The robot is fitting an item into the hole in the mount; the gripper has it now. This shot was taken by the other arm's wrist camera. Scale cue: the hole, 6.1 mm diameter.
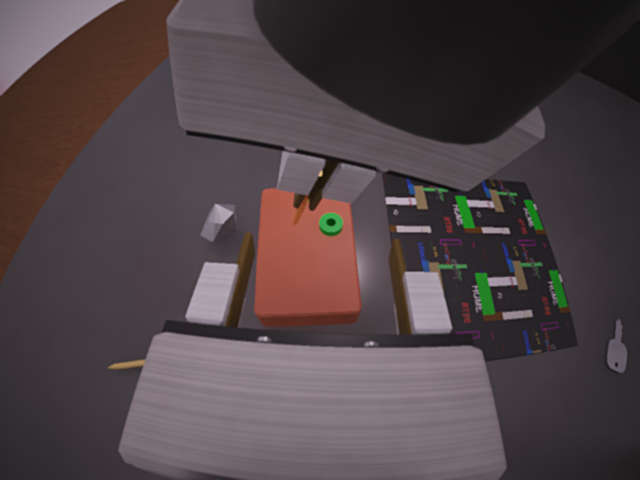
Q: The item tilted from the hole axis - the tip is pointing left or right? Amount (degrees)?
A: Left, 16°

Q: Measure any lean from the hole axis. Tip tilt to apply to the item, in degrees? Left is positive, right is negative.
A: -16°

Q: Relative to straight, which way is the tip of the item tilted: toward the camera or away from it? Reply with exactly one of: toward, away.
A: away

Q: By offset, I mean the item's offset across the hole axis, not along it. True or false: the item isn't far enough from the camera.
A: True

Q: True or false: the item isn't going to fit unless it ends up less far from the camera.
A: False

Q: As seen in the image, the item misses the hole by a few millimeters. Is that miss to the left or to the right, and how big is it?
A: To the left, 22.4 mm

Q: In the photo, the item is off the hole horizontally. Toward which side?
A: The left side

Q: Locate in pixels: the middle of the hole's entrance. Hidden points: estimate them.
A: (331, 222)

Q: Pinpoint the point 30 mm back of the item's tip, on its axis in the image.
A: (305, 196)

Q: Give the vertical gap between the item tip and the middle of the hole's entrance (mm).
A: 4.2 mm

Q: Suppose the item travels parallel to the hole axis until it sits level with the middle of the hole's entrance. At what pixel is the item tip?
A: (294, 229)

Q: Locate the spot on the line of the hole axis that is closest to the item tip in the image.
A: (331, 218)
